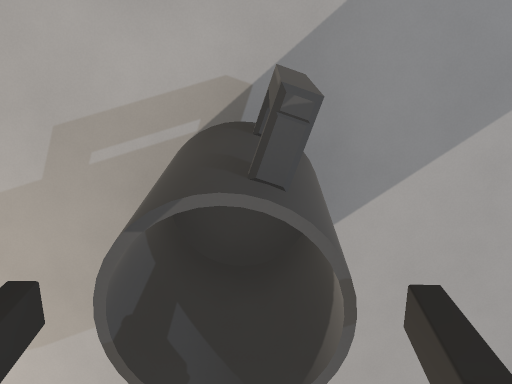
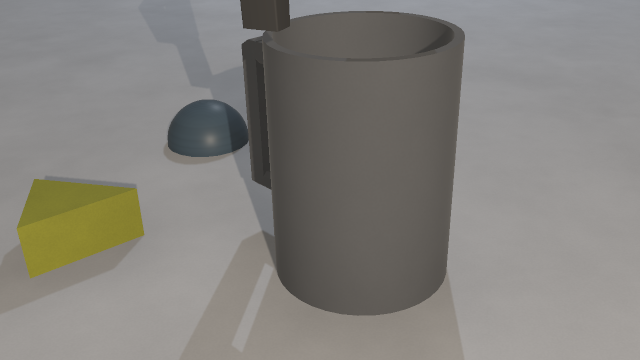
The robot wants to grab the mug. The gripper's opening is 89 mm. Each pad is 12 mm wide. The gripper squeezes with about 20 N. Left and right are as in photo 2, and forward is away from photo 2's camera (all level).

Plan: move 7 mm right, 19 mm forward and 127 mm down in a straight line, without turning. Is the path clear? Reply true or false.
false
